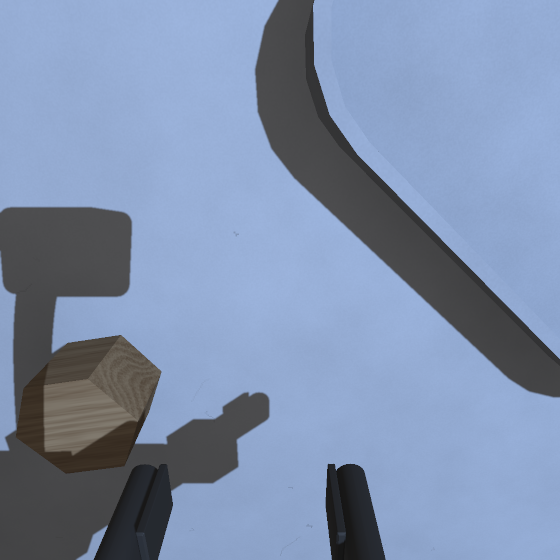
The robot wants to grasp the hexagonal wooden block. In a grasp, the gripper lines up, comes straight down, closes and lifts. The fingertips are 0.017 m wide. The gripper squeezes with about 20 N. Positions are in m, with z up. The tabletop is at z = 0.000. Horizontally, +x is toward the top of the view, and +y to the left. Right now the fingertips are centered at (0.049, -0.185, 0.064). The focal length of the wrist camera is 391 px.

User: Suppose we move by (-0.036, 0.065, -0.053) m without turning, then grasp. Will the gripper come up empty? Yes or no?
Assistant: Yes

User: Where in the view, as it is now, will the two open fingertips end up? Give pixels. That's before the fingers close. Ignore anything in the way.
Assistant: (70, 444) and (172, 443)

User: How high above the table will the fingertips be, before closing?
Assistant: 0.011 m

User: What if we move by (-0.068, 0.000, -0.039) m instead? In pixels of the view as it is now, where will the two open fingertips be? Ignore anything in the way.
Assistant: (207, 520) and (310, 519)

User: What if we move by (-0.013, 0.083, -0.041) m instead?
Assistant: (0, 424) and (114, 423)
